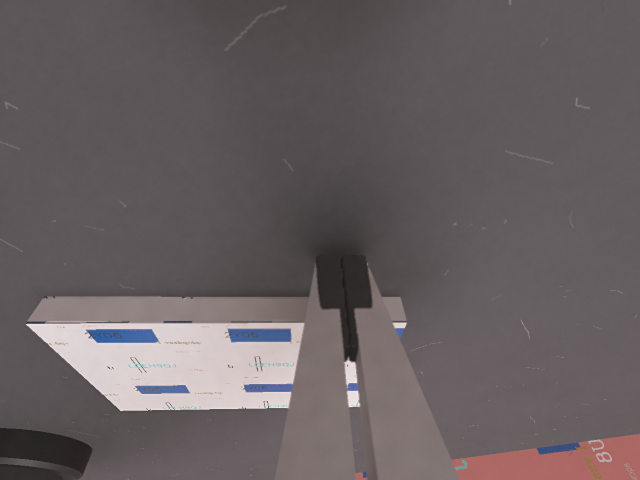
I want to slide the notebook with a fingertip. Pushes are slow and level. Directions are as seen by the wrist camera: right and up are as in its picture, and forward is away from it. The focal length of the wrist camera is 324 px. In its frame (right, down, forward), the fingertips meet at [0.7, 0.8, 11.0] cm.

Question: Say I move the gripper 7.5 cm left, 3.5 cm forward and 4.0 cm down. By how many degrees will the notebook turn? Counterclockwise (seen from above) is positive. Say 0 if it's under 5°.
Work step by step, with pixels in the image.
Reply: The push goes from [340, 264] to [167, 346].
In the image, it goes mostly left.
The center of mass is at [239, 362]. Projected to the push's height, it's at [240, 358].
The push's line passes above the center of mass.
Pushing left, above the center of mass, turns it counterclockwise.
Answer: 18
